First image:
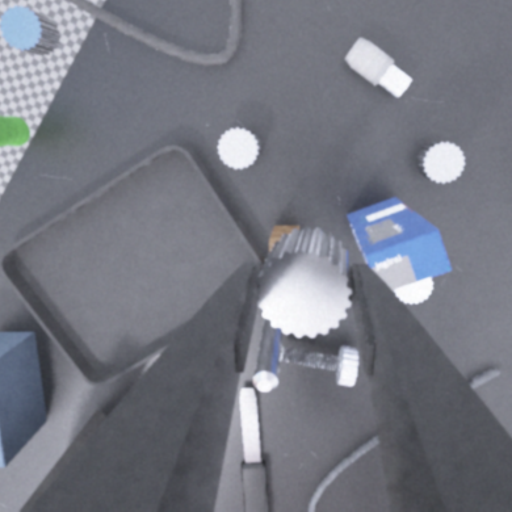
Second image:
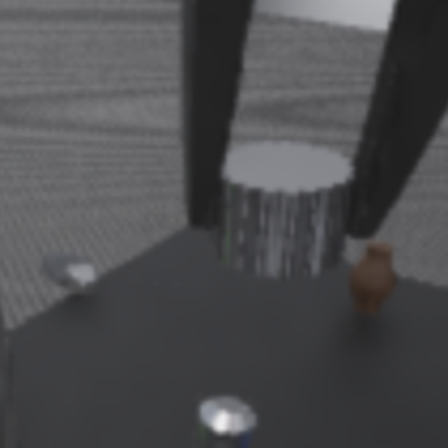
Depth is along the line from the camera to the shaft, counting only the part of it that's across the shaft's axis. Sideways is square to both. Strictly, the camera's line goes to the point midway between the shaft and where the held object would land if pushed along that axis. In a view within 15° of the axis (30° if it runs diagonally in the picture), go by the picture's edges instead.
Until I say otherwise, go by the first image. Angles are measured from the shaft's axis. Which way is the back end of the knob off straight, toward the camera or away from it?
Toward the camera, by 3°.
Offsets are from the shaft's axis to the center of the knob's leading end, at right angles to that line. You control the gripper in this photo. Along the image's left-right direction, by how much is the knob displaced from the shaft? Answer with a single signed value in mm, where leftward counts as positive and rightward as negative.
-10.5 mm
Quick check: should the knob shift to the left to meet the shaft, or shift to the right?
It should shift to the left.
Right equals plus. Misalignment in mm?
10.5 mm
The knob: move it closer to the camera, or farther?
Farther
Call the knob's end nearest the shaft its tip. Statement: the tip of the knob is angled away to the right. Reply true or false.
true
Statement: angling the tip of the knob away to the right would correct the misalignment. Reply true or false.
false
